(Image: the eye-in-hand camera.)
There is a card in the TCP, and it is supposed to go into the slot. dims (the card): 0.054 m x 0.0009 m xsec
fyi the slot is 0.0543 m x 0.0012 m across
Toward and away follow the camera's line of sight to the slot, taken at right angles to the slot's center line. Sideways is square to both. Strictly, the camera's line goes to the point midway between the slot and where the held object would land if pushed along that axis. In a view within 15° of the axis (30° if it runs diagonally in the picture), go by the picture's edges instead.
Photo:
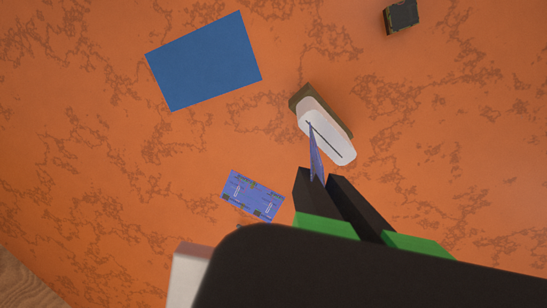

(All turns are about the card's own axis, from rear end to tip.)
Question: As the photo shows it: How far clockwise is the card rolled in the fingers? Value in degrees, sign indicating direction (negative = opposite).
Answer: -31
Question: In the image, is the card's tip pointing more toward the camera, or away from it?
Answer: Away
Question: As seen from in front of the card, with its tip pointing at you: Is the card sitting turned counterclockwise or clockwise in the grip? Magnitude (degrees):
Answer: 31° clockwise
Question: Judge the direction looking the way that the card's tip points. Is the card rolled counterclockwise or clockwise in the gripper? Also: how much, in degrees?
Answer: 31° counterclockwise
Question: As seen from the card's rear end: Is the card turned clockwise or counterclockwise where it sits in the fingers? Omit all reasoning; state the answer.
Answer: Counterclockwise
